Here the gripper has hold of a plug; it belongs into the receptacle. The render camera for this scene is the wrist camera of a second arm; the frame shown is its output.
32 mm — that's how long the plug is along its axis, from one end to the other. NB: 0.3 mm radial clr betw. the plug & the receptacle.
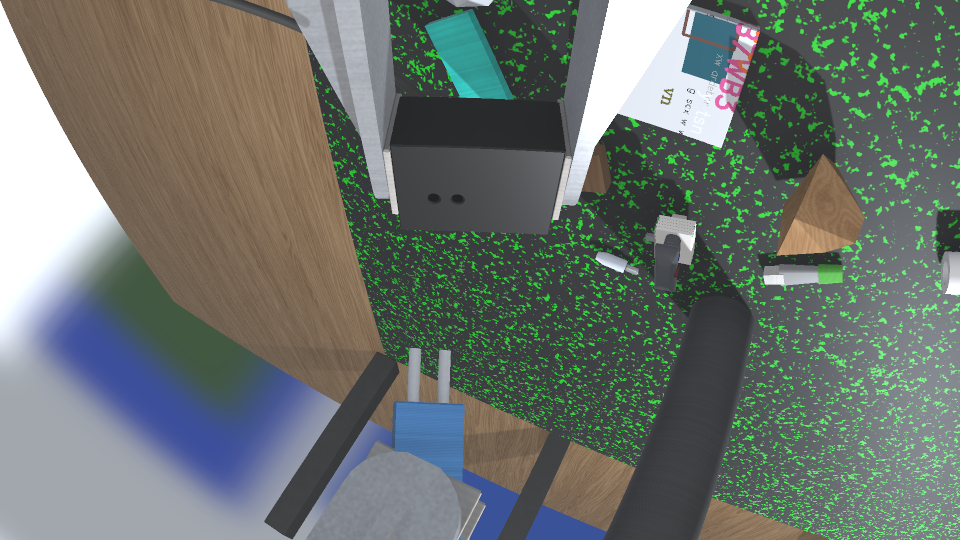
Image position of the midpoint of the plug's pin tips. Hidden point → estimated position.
(430, 349)
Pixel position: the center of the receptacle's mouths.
(445, 199)
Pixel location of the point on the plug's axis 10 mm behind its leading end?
(427, 408)
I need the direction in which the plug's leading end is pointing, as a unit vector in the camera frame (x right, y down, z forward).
[0.03, -0.97, 0.25]
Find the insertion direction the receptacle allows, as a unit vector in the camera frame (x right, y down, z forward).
[0.02, -0.83, 0.56]
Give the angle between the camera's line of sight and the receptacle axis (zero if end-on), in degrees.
48
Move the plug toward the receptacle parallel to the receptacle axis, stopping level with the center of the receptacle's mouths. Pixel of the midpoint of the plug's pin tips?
(443, 189)
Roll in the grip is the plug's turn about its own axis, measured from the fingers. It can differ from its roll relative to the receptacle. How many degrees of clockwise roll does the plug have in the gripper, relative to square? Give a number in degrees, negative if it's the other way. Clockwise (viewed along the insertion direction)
18
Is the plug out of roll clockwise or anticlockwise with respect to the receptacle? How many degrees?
13 degrees clockwise
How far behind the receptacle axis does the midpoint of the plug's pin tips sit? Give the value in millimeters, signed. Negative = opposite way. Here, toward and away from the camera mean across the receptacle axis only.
-3.0
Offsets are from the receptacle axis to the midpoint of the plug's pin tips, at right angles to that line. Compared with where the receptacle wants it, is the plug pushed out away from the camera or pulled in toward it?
Pulled in
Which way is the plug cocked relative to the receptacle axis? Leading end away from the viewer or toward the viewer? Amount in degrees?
19 degrees toward
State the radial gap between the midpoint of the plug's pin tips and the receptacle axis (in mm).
3.0
